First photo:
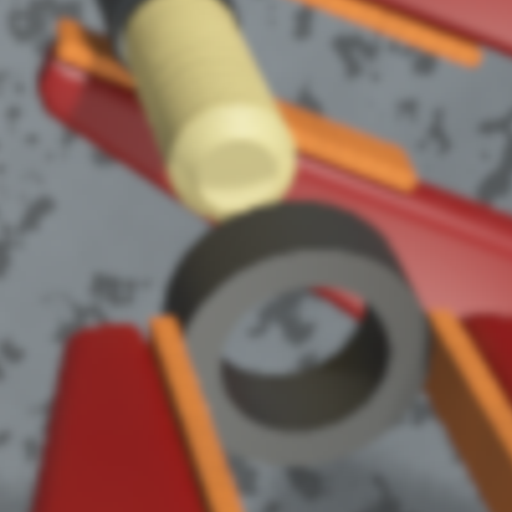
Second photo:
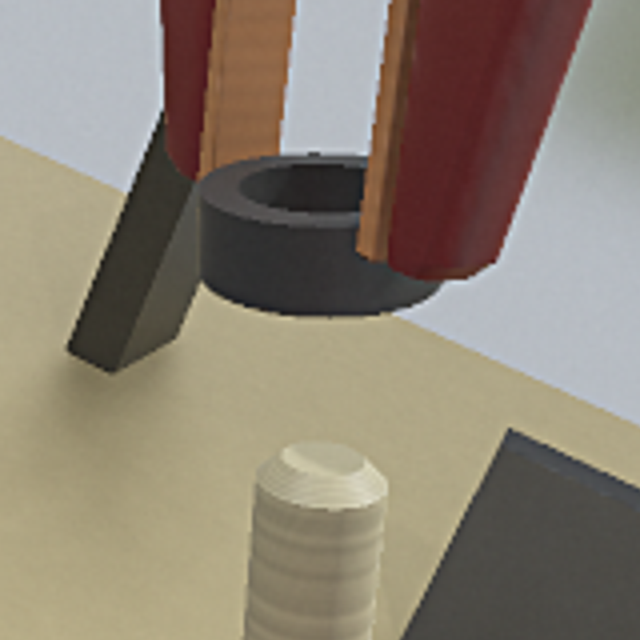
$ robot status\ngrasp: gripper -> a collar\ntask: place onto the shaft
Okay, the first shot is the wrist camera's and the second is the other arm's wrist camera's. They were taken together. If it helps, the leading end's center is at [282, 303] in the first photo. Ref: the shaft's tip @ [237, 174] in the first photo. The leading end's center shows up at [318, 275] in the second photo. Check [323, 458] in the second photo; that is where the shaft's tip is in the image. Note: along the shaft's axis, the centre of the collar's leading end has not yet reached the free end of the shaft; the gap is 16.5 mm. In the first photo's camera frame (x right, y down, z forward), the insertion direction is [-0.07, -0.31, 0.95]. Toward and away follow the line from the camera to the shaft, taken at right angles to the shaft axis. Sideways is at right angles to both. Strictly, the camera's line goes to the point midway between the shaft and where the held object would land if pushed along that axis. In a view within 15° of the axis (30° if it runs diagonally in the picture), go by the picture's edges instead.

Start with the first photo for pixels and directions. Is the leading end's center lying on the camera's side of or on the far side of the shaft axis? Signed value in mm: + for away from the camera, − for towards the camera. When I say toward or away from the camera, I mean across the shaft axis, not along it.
+2

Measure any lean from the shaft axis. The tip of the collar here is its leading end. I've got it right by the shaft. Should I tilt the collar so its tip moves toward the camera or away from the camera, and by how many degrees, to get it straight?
Tip away from the camera, 3°

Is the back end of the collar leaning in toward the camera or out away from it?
away
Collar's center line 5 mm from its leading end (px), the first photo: [298, 342]
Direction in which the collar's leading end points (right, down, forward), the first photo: [-0.08, -0.36, 0.93]
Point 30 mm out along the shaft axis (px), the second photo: [355, 104]
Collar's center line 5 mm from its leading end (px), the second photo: [320, 215]
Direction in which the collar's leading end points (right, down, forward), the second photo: [0.05, 0.92, 0.38]
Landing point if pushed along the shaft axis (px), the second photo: [301, 463]
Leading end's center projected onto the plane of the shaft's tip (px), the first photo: [238, 198]

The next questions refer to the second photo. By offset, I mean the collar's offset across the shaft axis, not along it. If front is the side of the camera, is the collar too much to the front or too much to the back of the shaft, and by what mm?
Too much to the front, 2 mm.
